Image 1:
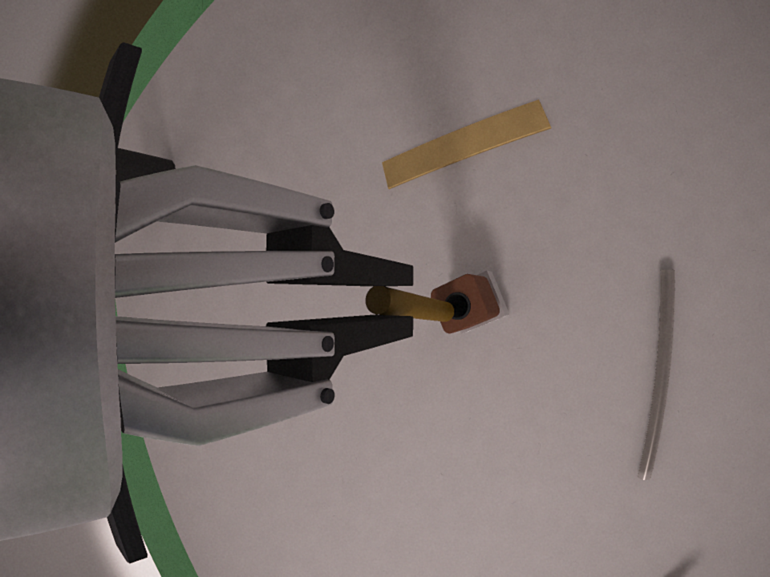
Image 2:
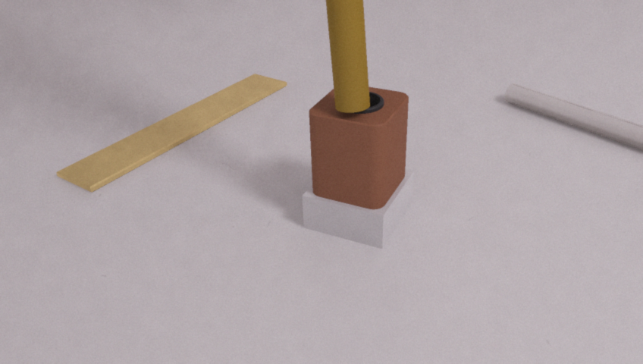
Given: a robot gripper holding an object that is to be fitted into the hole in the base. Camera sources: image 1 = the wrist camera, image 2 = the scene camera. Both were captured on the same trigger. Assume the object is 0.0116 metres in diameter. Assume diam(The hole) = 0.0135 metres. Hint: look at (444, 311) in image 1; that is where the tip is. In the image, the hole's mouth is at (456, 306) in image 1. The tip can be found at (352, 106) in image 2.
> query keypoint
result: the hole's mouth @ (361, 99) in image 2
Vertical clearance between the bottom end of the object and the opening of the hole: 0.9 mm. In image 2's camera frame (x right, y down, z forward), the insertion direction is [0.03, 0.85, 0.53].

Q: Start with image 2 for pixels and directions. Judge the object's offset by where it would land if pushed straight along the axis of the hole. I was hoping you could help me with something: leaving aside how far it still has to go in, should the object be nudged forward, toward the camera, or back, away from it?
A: back

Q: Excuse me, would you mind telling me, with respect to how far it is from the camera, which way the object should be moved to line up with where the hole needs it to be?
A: Farther from the camera

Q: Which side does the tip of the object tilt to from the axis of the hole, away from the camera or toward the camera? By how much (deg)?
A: 5° toward

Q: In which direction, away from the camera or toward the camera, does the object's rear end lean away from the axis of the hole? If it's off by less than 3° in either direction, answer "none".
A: away

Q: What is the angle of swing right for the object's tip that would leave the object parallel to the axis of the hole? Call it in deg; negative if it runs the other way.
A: -4

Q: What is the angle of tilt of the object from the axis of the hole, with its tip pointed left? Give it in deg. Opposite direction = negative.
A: -4
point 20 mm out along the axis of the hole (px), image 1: (444, 307)
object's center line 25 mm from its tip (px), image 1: (428, 308)
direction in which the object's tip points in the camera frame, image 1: [0.49, 0.10, 0.86]
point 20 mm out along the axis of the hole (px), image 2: (361, 43)
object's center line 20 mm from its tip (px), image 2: (348, 47)
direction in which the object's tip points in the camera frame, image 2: [0.10, 0.89, 0.45]
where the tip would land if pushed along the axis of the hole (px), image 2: (352, 108)
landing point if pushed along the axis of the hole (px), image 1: (445, 311)

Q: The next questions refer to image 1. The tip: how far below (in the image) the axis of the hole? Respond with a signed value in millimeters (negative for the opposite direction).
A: 2.4

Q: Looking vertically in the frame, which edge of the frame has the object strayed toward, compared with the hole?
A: The bottom edge
